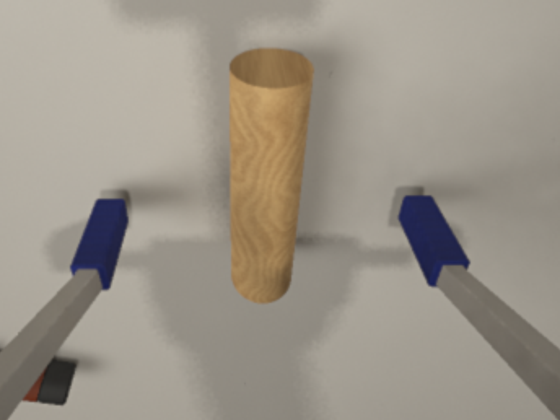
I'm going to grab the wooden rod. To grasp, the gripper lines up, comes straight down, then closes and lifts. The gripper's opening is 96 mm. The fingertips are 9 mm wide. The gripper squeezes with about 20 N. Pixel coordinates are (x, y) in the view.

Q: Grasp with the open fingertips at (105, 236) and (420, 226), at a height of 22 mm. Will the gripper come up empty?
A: Yes.
